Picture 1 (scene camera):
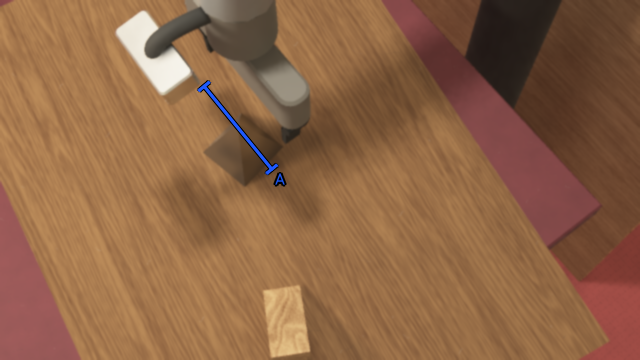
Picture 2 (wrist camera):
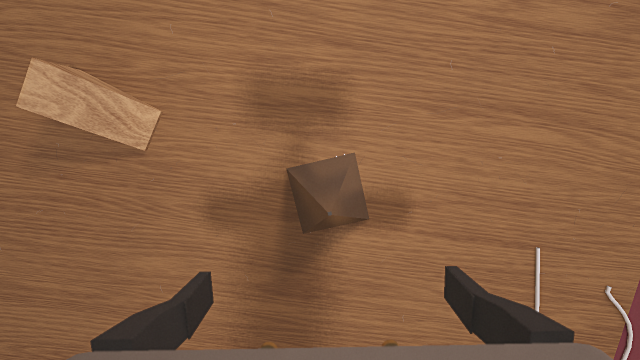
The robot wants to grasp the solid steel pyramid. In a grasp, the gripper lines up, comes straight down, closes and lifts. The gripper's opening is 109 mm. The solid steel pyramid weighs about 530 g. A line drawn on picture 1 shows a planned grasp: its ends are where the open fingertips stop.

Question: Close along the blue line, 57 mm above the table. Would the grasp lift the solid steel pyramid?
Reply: No.
